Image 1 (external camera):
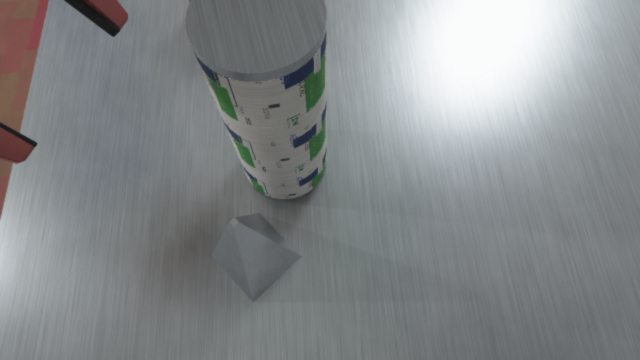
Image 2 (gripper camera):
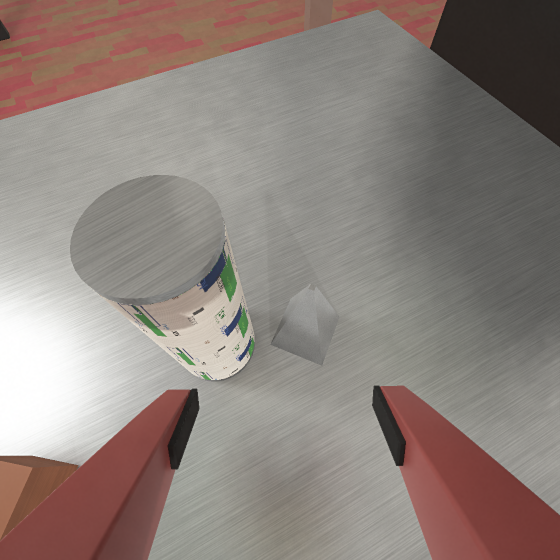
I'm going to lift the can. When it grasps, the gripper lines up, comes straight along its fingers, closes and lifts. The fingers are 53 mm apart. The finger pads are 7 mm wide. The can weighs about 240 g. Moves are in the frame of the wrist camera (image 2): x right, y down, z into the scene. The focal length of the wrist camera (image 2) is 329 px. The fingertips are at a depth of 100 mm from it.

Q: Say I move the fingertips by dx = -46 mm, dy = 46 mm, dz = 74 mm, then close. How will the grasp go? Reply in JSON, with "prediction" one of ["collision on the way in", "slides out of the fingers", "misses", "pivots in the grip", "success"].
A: {"prediction": "misses"}

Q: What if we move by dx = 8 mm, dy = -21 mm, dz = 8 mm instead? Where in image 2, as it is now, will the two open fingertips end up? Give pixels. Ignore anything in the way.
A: [228, 326] and [389, 323]

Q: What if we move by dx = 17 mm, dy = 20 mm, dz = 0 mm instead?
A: [252, 463] and [426, 461]

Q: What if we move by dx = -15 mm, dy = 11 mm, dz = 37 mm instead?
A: [185, 393] and [311, 391]

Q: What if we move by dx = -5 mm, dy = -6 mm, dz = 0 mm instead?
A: [184, 376] and [356, 373]

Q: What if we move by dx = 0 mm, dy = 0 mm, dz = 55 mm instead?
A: [227, 356] and [339, 354]

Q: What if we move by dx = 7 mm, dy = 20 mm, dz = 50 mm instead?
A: [241, 401] and [356, 399]

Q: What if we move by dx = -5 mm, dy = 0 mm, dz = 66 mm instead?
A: [221, 351] and [326, 349]
